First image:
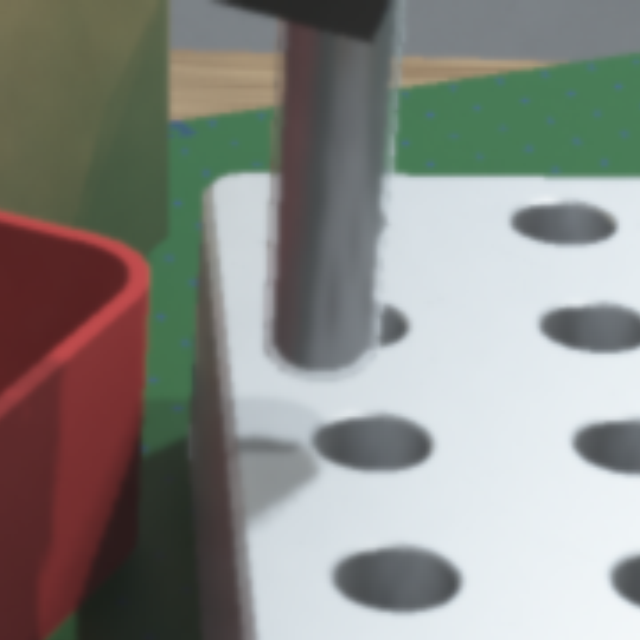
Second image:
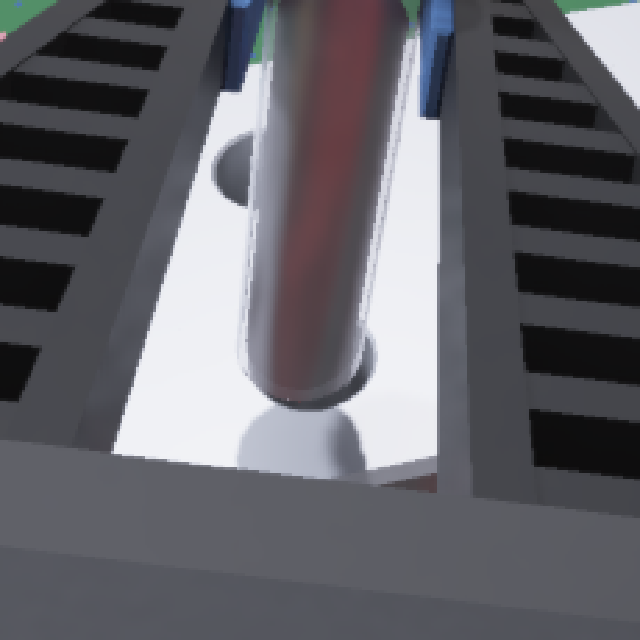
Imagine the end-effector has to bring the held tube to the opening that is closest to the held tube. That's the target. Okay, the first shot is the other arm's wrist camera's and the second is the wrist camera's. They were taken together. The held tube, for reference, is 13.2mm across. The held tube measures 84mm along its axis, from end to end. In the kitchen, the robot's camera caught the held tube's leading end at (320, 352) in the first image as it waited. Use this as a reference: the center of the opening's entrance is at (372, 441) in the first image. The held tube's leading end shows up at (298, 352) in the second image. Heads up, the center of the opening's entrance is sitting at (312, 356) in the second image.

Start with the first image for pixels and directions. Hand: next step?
Tilt the held tube's rear end 8° farther from the camera, pivoting on its leading end. Shift the held tube 7.0 mm right and 1.6 mm closer to the camera. Then slide it straight in.
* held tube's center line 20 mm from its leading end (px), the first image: (329, 199)
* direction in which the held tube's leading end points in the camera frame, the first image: [0.04, 0.68, 0.73]
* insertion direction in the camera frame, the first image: [0.00, 0.77, 0.64]
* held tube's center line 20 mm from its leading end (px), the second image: (315, 227)
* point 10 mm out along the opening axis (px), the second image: (308, 299)
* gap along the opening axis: 10.1 mm
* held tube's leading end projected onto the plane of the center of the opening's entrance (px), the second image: (302, 410)
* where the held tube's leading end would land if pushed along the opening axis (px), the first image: (313, 430)
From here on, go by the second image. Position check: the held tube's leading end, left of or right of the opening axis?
left
